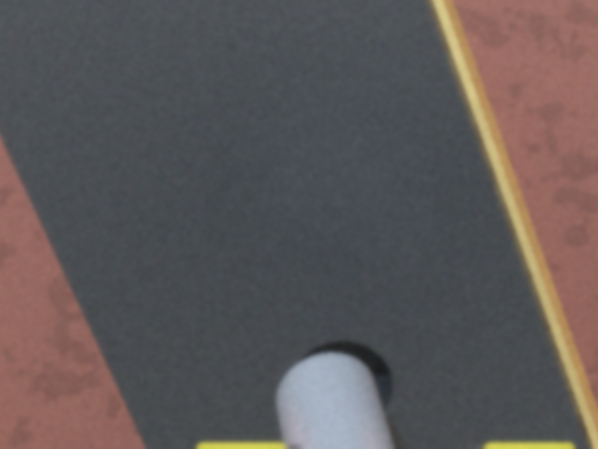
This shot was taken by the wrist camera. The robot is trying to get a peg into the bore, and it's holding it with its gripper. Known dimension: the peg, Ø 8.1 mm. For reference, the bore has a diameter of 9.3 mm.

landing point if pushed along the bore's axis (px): (327, 320)
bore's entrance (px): (342, 386)
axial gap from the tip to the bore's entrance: 12 mm
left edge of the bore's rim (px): (290, 386)
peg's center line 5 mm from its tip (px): (335, 436)
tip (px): (326, 396)
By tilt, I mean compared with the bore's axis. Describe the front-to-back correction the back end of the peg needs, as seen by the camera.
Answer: Leaning toward the camera
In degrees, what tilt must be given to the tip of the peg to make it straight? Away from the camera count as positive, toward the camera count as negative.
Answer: +3°
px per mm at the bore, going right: 11.0
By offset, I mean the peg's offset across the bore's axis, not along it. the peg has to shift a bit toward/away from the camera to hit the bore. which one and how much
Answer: away, 7 mm
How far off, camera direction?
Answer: 7 mm too close to the camera.
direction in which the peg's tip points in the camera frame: [-0.19, -0.31, 0.93]
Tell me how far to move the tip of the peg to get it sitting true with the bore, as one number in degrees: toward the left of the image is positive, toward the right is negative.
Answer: -9°
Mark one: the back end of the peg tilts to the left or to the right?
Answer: right
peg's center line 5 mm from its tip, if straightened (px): (325, 434)
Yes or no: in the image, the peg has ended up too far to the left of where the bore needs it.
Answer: Yes
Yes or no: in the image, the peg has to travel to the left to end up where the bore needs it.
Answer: No
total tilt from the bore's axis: 10°
